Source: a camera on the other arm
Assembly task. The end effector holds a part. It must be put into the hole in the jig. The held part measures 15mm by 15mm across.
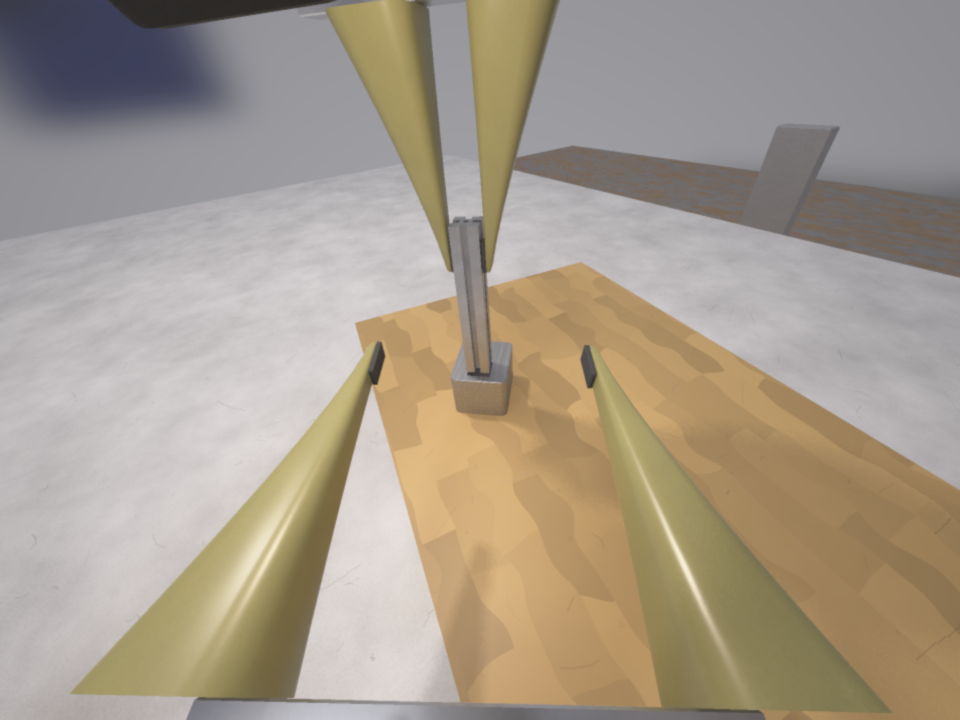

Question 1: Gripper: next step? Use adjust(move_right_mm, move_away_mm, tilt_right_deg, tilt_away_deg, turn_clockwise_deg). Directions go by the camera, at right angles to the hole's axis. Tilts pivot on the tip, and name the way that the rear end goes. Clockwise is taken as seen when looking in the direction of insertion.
adjust(0.1, 0.2, 0, 0, 0)
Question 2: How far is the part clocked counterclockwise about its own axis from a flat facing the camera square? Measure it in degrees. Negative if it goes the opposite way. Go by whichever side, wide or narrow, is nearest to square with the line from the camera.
-13
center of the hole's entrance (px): (480, 368)
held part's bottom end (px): (479, 364)
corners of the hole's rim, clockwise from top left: (471, 360), (493, 361), (489, 376), (466, 375)
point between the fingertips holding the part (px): (470, 269)
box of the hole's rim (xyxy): [466, 360, 493, 376]
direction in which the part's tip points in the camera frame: [0.07, 0.77, 0.63]
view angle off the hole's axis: 49 degrees
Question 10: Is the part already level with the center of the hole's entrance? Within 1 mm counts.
no
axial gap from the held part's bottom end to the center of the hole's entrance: 3.4 mm
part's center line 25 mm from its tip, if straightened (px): (476, 334)
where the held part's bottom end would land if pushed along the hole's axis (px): (480, 368)
